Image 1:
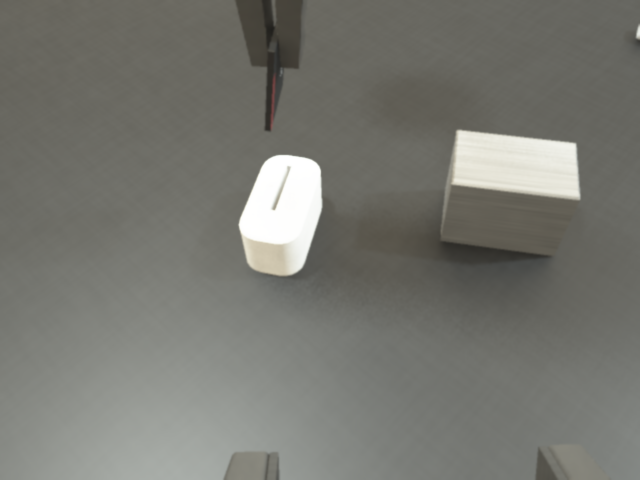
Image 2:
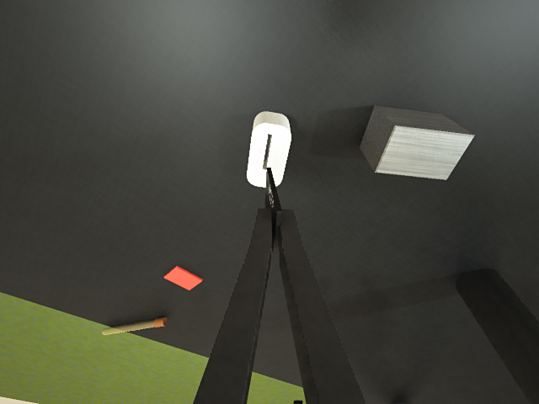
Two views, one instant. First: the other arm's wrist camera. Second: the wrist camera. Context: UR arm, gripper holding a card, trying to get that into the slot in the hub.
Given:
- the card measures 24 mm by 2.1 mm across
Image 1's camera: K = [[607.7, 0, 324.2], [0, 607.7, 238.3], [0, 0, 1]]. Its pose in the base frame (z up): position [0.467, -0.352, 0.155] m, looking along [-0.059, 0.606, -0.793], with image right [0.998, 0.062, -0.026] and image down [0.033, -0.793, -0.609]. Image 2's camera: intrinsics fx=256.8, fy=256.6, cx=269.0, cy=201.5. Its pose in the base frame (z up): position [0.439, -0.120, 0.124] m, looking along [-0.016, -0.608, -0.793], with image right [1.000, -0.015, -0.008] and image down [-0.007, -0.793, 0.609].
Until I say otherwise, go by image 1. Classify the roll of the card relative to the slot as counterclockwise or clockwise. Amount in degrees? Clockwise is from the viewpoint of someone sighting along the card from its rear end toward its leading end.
counterclockwise, 6 degrees

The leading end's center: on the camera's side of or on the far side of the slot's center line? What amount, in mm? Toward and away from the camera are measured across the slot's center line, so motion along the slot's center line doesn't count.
far side, 0.4 mm

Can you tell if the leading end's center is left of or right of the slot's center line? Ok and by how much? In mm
right, 1.0 mm

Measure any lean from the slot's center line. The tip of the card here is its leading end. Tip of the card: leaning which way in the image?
Left

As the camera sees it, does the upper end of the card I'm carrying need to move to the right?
No

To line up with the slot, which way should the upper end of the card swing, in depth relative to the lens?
Away from the lens

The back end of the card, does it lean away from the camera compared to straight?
No

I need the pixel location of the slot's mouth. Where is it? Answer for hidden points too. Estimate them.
(281, 187)

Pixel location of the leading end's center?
(274, 107)

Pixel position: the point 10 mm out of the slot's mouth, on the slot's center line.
(278, 169)

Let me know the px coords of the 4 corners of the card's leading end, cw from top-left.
(277, 83), (282, 84), (270, 132), (264, 131)

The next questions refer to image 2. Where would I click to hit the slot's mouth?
(267, 152)

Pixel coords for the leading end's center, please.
(267, 188)

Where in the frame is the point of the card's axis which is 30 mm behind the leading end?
(276, 231)

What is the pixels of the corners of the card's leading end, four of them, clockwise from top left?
(266, 167), (270, 167), (268, 206), (264, 207)

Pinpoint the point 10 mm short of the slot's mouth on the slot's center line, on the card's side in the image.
(266, 160)

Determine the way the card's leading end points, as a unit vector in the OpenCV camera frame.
[-0.13, -0.62, 0.77]

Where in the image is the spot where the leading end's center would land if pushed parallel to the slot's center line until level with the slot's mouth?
(268, 151)

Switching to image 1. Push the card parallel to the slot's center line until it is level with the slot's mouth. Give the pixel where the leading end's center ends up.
(283, 186)

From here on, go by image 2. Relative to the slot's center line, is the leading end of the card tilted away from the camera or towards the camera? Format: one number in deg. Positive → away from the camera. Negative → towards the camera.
-1
